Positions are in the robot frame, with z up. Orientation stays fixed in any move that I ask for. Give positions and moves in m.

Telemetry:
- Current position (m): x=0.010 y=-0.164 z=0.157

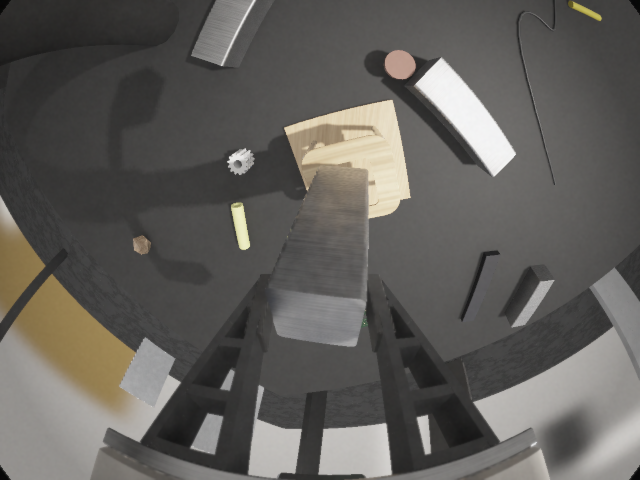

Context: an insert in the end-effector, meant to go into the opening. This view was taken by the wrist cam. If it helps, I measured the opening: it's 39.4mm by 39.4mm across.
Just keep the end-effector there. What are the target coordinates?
x=0.010 y=-0.164 z=0.157
